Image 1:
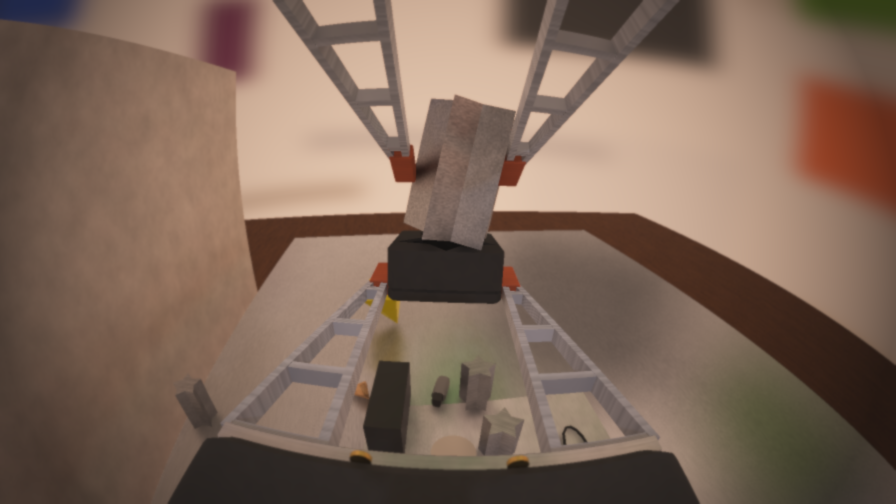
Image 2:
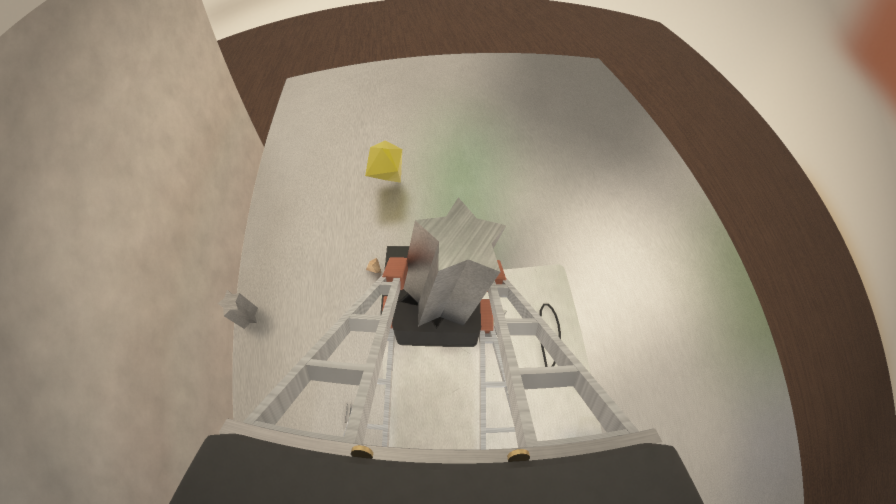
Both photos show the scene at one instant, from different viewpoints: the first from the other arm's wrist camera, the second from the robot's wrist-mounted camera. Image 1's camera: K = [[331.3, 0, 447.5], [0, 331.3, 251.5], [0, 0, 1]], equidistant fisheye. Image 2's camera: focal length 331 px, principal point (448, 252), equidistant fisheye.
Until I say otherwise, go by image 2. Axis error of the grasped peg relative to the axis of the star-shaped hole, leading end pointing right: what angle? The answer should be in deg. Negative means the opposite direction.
-10.8
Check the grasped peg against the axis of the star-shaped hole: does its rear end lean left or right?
Right
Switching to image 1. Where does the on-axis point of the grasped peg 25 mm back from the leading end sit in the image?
(458, 184)
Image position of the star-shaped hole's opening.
(446, 240)
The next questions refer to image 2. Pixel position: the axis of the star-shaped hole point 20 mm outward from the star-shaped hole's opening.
(437, 273)
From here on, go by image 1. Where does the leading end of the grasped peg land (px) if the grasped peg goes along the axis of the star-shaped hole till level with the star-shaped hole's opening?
(446, 242)
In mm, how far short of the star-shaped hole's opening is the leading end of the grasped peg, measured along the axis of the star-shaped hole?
4.2 mm
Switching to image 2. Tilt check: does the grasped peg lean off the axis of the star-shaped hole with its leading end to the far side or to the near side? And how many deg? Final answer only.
4.1° to the far side
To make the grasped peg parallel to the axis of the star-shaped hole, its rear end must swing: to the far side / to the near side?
Far side
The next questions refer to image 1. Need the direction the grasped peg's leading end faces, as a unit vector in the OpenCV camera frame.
[-0.22, 0.93, 0.28]
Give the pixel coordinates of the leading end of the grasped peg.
(447, 234)
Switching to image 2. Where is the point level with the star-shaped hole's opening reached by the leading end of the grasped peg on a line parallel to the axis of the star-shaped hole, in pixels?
(438, 300)
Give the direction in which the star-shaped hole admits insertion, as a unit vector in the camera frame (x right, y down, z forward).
[-0.02, 0.62, 0.79]
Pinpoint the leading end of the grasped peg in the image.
(438, 297)
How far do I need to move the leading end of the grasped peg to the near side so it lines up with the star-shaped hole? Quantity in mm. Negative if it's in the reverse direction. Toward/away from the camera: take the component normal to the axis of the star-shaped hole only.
-6.4
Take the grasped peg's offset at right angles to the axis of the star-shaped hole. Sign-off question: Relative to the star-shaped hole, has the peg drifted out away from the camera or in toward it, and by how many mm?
In toward the camera, 6.4 mm
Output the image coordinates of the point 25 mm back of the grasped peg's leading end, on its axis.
(446, 277)
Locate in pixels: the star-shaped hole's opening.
(437, 291)
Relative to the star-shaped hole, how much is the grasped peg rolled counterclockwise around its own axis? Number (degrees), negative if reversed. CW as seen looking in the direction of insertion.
-28.7
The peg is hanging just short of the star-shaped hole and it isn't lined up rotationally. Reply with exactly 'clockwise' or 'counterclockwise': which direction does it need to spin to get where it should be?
counterclockwise
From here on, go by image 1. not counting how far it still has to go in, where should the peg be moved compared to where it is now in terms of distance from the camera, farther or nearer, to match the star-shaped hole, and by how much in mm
farther, 6.4 mm
